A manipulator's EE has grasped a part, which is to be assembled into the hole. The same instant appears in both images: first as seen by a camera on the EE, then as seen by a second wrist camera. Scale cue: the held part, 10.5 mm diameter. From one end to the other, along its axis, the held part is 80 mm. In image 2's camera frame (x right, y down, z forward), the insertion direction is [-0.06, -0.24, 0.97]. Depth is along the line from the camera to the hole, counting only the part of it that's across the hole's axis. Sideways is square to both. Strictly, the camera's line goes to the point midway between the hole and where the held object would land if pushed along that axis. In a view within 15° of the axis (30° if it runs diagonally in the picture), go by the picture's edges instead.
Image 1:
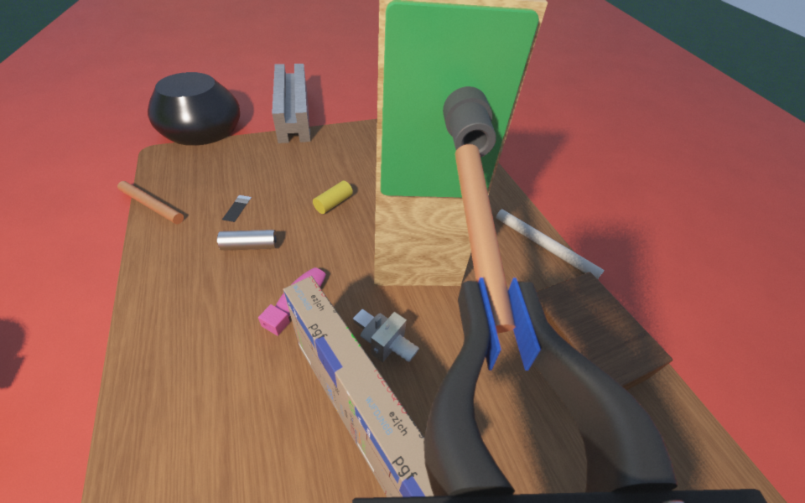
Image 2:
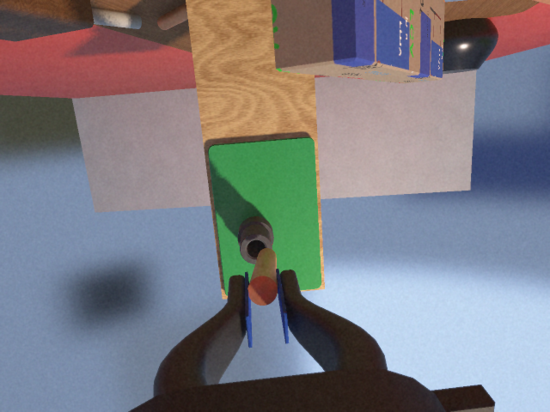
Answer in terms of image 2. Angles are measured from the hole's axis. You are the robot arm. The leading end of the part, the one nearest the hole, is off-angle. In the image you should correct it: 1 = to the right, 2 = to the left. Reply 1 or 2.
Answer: 2
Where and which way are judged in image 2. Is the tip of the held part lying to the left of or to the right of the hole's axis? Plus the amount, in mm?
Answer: 6 mm right
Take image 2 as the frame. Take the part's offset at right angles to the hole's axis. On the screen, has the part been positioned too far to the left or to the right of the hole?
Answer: It has been positioned too far to the right.
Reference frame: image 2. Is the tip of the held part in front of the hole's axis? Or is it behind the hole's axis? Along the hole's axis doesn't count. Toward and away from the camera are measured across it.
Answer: behind
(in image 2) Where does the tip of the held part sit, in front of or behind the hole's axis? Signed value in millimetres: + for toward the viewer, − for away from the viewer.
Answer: -1
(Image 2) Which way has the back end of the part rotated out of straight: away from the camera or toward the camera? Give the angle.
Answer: Toward the camera, 13°
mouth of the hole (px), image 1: (475, 142)
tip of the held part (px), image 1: (466, 152)
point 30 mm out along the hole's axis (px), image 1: (487, 182)
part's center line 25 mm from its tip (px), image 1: (475, 198)
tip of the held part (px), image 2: (267, 257)
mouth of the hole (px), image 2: (256, 249)
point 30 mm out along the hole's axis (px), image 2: (256, 270)
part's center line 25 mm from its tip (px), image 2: (266, 264)
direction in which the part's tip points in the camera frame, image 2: [0.00, -0.01, 1.00]
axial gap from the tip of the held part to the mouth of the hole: 11 mm
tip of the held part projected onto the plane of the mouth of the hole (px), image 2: (266, 250)
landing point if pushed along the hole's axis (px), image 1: (463, 139)
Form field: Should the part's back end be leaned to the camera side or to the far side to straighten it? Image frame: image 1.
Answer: The back end should be leaned 13° to the camera side.
